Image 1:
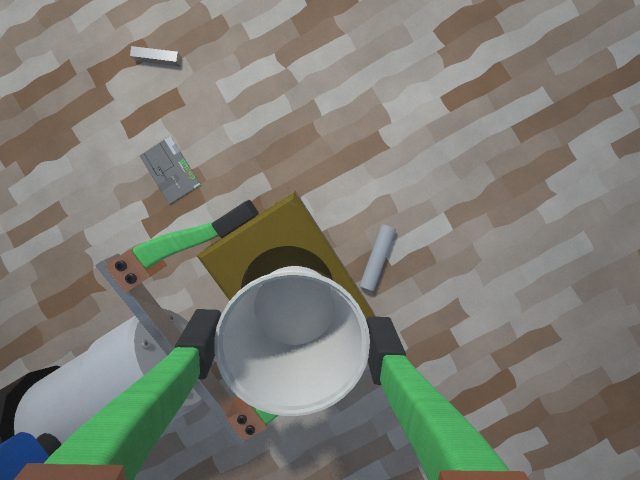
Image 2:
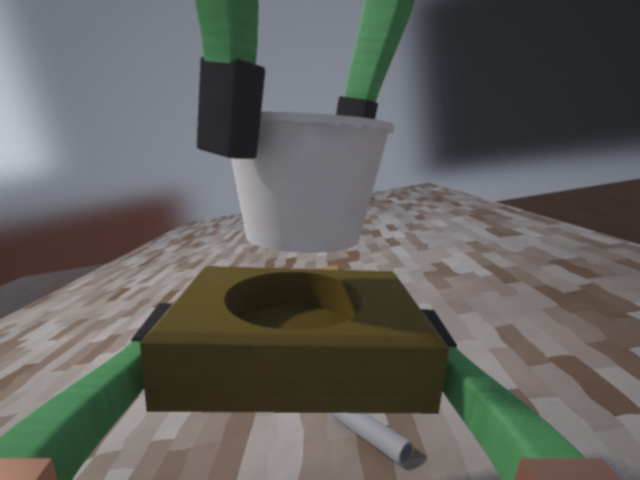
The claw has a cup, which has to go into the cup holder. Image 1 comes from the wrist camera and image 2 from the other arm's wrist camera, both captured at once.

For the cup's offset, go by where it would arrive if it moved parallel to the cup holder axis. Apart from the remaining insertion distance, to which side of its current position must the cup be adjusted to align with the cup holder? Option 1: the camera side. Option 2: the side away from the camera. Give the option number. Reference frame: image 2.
1
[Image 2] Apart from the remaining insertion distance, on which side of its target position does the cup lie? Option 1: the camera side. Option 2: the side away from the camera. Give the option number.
2
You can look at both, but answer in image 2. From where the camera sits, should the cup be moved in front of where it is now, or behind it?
in front
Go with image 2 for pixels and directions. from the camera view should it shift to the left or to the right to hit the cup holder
to the left
